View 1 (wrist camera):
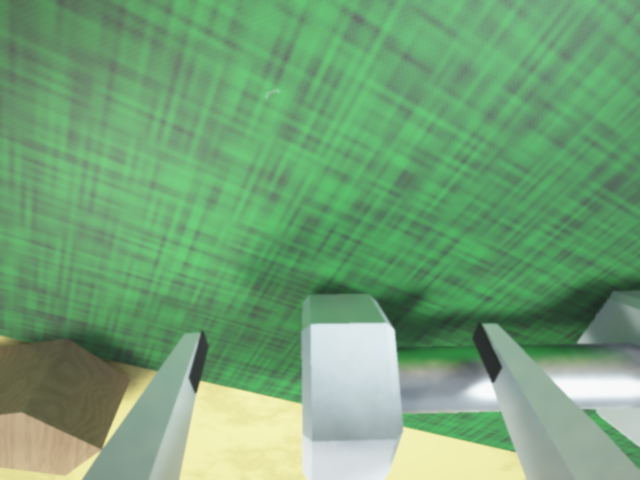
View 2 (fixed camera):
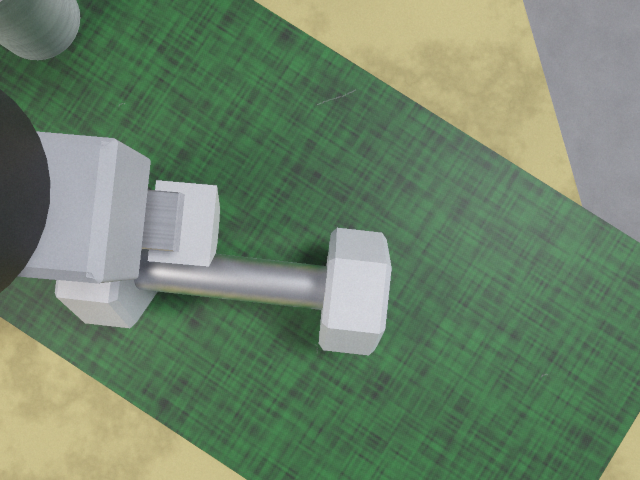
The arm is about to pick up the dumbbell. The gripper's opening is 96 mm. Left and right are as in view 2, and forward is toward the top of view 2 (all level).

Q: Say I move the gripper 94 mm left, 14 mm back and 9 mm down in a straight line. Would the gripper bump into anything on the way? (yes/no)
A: yes
